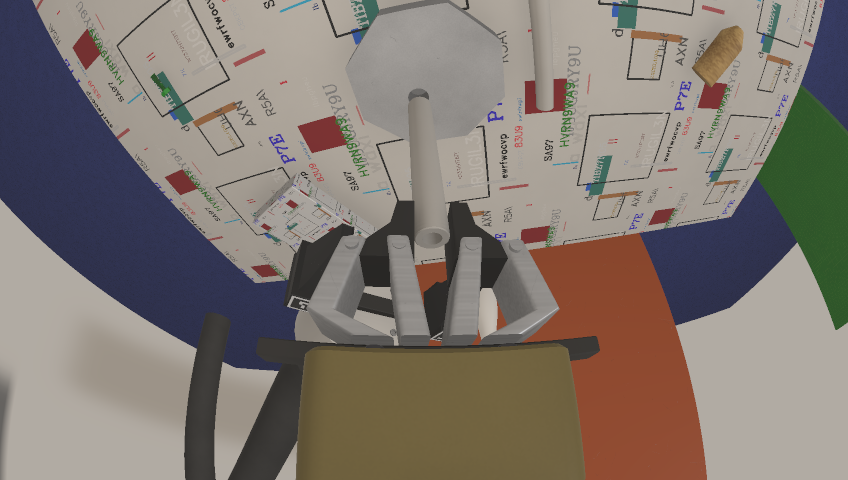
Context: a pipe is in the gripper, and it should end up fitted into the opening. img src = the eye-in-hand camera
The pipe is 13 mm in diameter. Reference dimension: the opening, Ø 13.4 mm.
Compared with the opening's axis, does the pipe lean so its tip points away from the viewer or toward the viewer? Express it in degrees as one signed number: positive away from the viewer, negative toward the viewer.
0
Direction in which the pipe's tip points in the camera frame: [-0.06, -0.80, 0.59]
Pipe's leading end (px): (419, 106)
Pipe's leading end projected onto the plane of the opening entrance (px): (418, 87)
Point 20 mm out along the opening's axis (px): (418, 112)
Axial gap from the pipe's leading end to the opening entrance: 24.6 mm
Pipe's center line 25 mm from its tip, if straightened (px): (419, 130)
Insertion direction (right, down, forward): [-0.02, -0.80, 0.60]
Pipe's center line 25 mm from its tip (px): (421, 130)
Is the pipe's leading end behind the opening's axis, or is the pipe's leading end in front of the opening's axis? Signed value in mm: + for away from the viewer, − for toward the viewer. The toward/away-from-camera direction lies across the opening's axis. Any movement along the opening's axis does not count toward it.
-7.0
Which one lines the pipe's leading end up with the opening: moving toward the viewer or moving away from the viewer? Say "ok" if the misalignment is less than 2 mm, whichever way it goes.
Away
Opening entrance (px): (418, 97)
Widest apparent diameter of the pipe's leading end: 23 px
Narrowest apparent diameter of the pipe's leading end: 19 px
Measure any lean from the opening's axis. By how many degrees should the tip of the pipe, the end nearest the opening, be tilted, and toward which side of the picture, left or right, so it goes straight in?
2° to the right
